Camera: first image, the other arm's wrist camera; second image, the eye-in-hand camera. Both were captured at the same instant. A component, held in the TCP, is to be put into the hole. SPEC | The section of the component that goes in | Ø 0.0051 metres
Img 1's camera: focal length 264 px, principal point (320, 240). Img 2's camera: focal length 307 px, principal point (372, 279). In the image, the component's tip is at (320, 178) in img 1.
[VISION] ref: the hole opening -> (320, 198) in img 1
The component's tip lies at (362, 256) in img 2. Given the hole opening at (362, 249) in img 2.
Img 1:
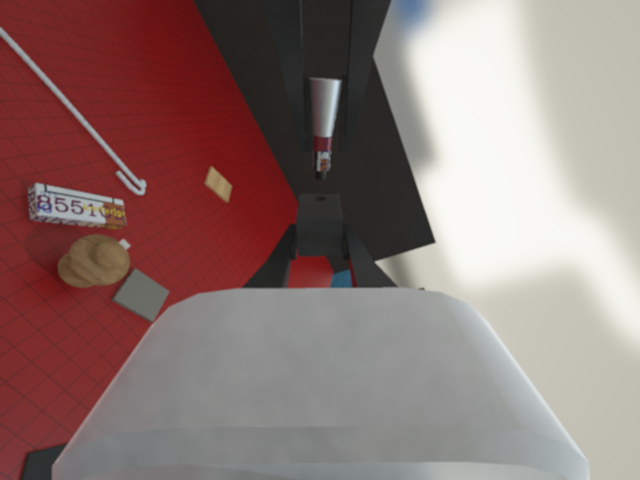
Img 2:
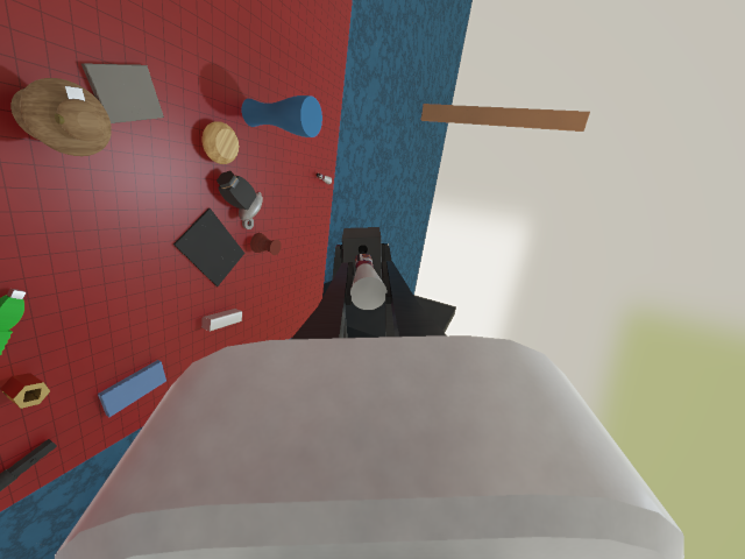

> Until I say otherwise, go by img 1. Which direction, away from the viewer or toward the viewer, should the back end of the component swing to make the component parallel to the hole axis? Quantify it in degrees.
Away, 0.1°

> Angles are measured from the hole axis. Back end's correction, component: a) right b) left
b

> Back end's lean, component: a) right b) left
a

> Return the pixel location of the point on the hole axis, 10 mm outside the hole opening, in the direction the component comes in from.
(320, 180)

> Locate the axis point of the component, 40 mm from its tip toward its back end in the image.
(325, 85)

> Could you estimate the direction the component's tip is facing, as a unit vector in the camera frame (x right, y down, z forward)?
[-0.06, 0.83, 0.55]

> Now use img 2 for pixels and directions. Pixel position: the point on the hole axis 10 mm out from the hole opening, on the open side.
(362, 255)

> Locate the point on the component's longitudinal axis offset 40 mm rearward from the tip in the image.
(368, 291)

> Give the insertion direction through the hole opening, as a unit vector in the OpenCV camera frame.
[-0.02, -0.41, 0.91]

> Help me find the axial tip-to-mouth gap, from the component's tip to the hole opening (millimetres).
11.2 mm

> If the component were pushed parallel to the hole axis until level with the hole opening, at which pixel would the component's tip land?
(362, 249)

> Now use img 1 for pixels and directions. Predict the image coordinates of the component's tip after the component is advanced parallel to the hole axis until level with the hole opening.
(320, 198)

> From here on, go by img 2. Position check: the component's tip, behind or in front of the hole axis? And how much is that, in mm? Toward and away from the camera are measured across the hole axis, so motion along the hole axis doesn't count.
Behind, 0.1 mm
